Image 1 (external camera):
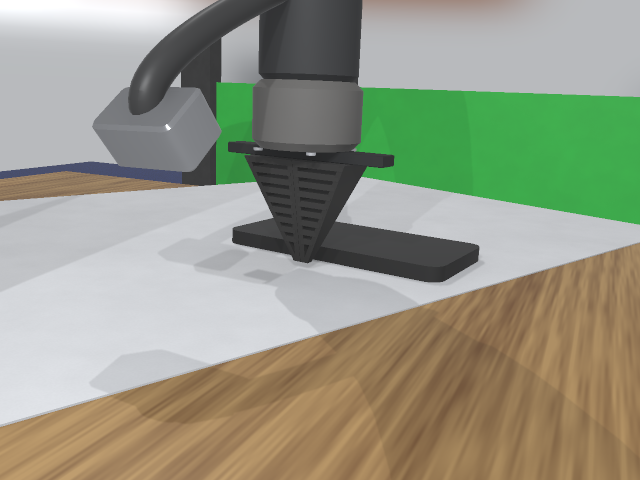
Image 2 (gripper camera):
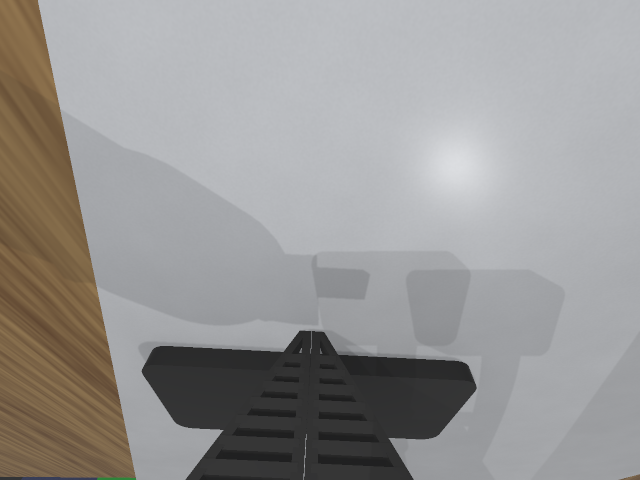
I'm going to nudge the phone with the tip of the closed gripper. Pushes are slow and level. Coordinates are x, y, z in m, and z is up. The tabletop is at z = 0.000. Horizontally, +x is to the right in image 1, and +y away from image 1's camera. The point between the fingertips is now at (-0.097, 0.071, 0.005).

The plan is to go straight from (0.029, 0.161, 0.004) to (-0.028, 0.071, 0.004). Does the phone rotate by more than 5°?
Yes.
